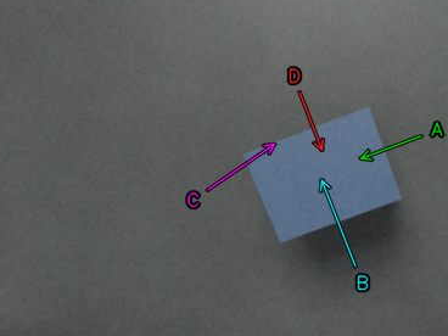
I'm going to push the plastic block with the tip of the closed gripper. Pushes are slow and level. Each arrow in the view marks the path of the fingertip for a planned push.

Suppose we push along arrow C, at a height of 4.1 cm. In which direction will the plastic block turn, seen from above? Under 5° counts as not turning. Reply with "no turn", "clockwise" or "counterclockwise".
clockwise
